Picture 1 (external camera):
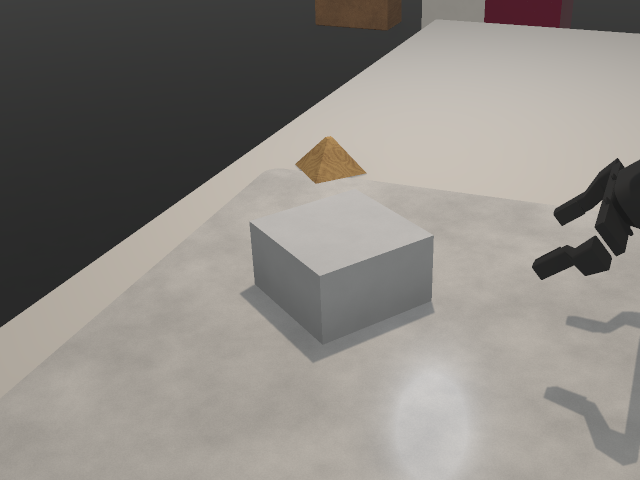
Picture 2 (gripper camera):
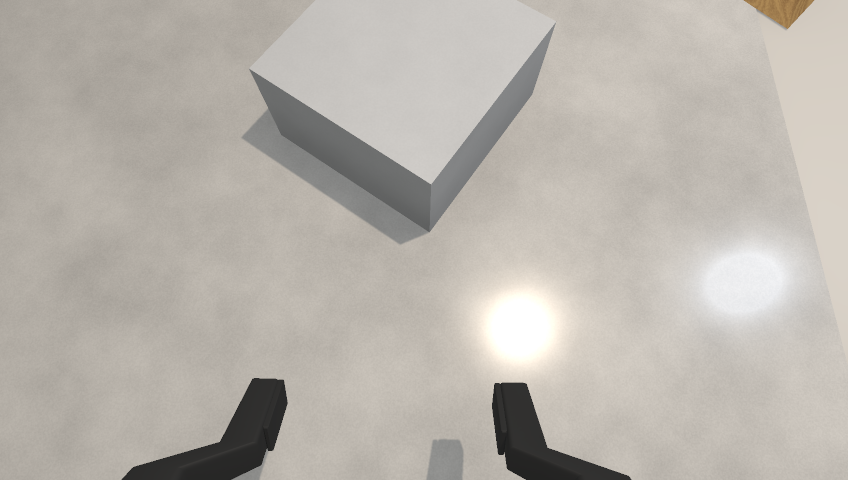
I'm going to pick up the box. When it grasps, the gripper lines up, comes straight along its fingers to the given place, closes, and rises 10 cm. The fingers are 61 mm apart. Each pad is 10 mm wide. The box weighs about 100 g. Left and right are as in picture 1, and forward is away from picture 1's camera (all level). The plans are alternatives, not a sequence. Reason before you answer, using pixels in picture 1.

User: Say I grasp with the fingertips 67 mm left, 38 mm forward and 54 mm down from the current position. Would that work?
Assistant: Open fingertips: (413, 311) and (439, 266)
Their height above the table: 12 mm
Way in: clear.
The fingers overlap it by 5 mm from their tips.
They meet a corner or a slope.
That's too steep for friction to hold.
Answer: No

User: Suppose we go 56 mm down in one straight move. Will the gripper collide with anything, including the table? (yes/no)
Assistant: Path of the gripper's tip: (548, 242) to (540, 319)
Height above the table: 66 mm to 9 mm
Nothing is in the way.
Answer: no
